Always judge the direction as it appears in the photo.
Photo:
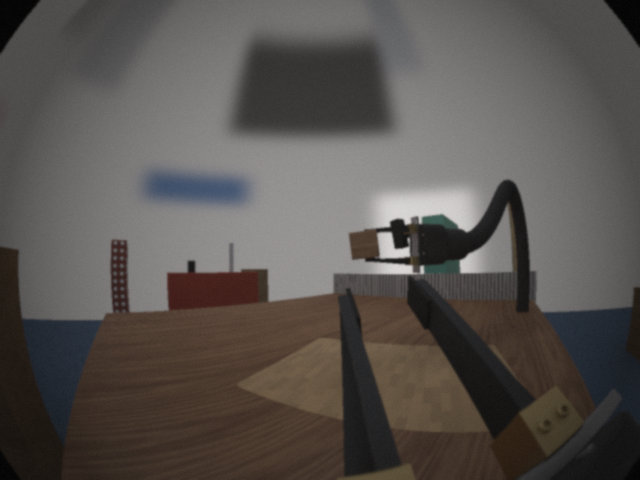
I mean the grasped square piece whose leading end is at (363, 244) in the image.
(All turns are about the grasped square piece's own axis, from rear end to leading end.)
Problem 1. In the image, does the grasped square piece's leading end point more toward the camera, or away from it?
toward
